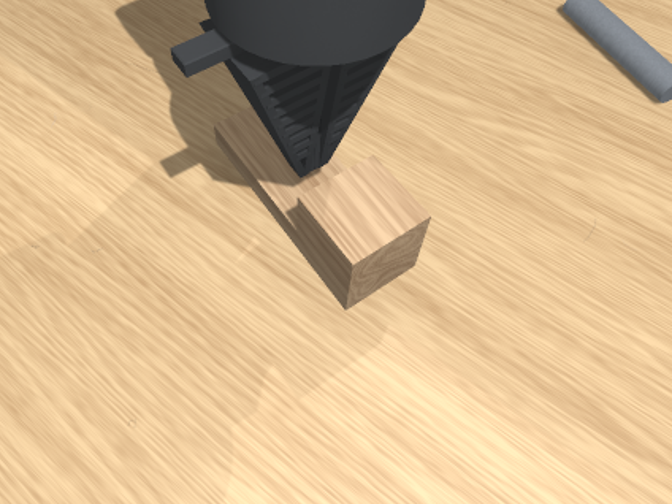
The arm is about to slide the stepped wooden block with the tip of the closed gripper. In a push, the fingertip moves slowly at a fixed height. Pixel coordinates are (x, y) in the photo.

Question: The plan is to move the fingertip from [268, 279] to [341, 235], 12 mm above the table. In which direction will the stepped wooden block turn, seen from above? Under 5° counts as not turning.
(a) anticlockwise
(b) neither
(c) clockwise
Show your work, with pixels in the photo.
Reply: In the photo, it goes mostly right.
The center of mass is at [327, 203]. Projected to the push's height, it's at [326, 207].
The push's line passes below the center of mass.
Pushing right, below the center of mass, turns it counterclockwise.
Answer: a
